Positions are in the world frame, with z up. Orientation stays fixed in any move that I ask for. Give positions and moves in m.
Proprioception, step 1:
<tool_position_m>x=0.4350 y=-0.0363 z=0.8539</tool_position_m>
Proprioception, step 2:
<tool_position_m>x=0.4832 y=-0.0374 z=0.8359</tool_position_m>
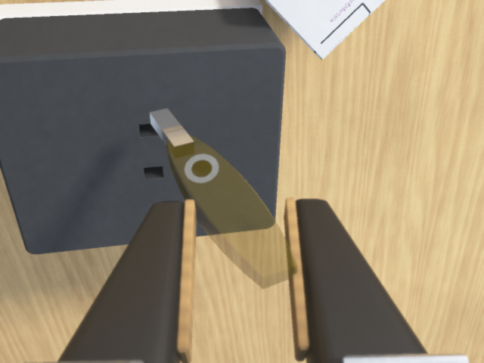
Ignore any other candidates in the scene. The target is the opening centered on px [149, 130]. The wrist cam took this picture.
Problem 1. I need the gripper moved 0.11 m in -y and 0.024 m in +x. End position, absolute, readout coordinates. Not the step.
x=0.5072 y=-0.1474 z=0.8359

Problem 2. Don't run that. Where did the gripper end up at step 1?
x=0.4350 y=-0.0363 z=0.8539

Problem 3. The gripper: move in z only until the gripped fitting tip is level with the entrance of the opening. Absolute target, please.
x=0.4832 y=-0.0374 z=0.8263
